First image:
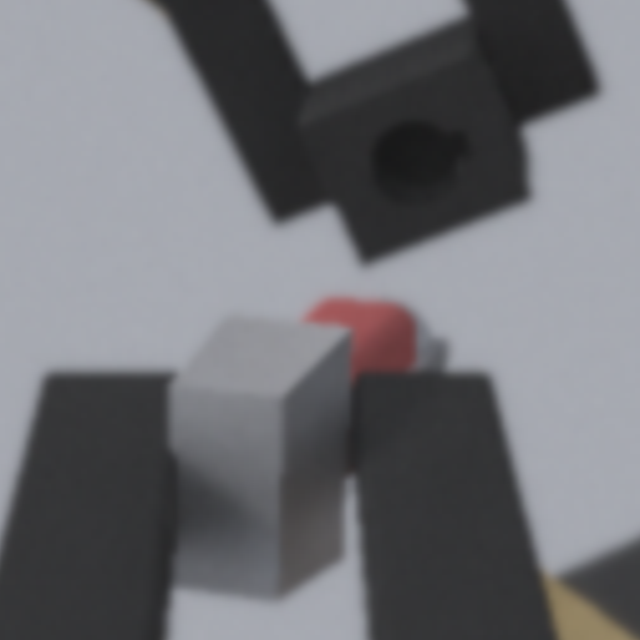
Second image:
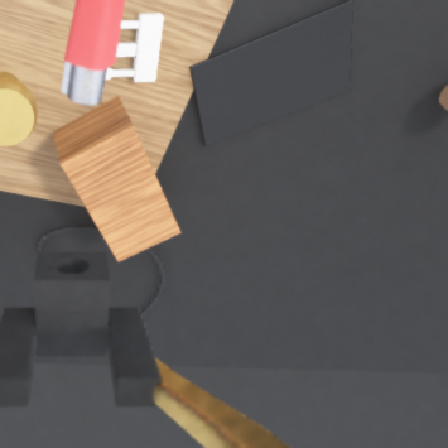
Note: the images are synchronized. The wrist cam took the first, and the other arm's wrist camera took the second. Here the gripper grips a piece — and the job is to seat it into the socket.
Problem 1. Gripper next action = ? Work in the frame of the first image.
Tilt the piece's back end 13.0° right and 3.6° farther from the camera, pivoting on its tip. Roll it 24.7° counterclockwise, as seen from its back end. Move the piece 4.8 mm closer to the camera. Then push it straight in.
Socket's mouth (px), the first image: (415, 164)
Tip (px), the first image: (387, 344)
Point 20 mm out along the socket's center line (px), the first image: (407, 219)
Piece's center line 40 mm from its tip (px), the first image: (227, 491)
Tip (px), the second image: (83, 98)
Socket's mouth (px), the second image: (71, 265)
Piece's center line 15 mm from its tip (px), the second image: (96, 26)
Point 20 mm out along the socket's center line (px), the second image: (71, 192)
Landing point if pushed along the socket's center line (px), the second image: (81, 258)
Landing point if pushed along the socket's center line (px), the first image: (406, 209)
